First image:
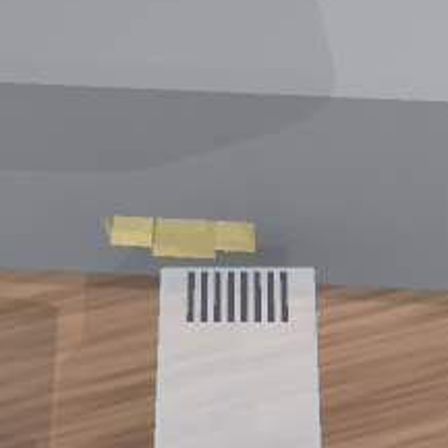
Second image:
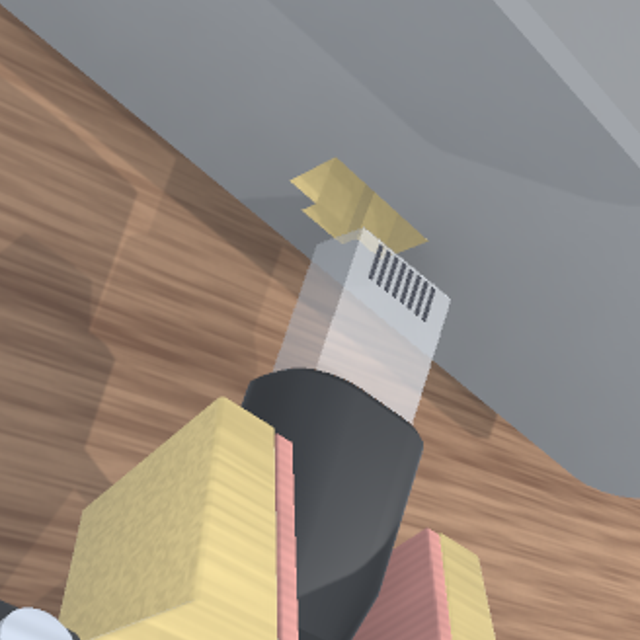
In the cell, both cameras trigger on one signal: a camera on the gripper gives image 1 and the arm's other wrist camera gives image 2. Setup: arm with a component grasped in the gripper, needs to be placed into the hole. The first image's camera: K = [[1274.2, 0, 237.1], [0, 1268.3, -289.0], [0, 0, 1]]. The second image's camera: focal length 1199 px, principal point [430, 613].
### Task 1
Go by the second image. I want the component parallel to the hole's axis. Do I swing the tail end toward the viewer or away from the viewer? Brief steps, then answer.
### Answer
If it were straight, the component would be seen about 58° from end-on
It's seen about 60° from end-on
Its tail end leans 60 - 58 = 2° away from the viewer, so its leading end points toward the viewer
So: Toward
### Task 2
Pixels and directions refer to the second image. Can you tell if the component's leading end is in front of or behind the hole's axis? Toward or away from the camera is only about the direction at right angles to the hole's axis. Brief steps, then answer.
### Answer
The second image: leading end at [385, 269], hole at [359, 211]
The first image: leading end at [237, 277], hole at [180, 234]
Let g be the gap along the axis, d the offset away from the second image's camera, and s the offset to the right in the second image
s ≈ 4.1 mm
In the second image it looks 3.8 mm out along the axis: 0.83 g + 0.56 d - 0.01 s = 3.8
In the first image it looks 4.7 mm across the axis (right is positive): 0.58 d + 0.82 s = 4.7
Solving: g = 3.1 mm, d = 2.3 mm
So: Behind
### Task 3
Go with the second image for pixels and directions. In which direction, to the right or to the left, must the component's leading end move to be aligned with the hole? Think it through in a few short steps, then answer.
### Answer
Leading end at [385, 269], hole at [359, 211]
Gap along the axis ≈ 3.1 mm
Pushed straight in, it lands at [395, 242]
Its miss has a component of 45.0 px to the right
Scale that way ≈ 10.95 px/mm
Offset = 45.0 / 10.95 = 4.1 mm
So: Left
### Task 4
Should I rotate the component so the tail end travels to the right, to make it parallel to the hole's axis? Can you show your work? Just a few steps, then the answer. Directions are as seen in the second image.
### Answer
Leading end at [385, 269]
20 mm back along its center line: [322, 462]
If it were straight, that would be at [315, 455]
The difference has a component of 8.6 px to the right
At about 11.44 px/mm, that's 8.6 / 11.44 = 0.8 mm
Its tail end leans asin(0.8 / 20) = 2° that way, so its leading end points to the left
So: No
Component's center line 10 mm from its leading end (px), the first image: [237, 422]
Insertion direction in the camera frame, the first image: [0.06, -0.76, 0.65]
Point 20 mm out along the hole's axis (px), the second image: [287, 396]
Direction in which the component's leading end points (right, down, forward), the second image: [0.27, -0.93, 0.26]
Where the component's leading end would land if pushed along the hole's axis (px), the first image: [239, 236]
